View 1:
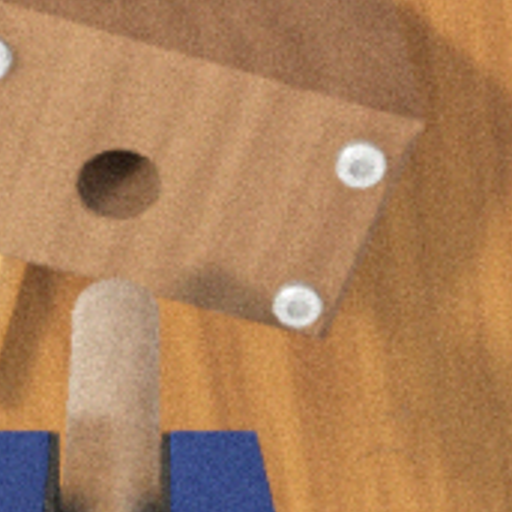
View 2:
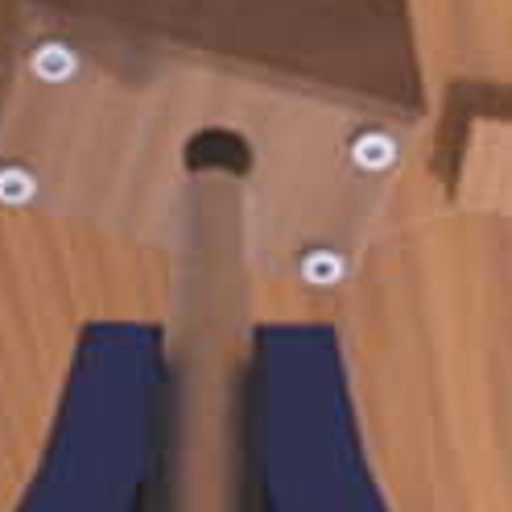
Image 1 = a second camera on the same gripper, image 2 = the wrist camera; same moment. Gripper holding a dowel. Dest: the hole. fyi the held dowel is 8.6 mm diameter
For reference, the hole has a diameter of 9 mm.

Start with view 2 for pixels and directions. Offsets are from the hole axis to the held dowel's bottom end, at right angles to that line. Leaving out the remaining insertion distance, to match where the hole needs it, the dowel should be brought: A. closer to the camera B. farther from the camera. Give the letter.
B
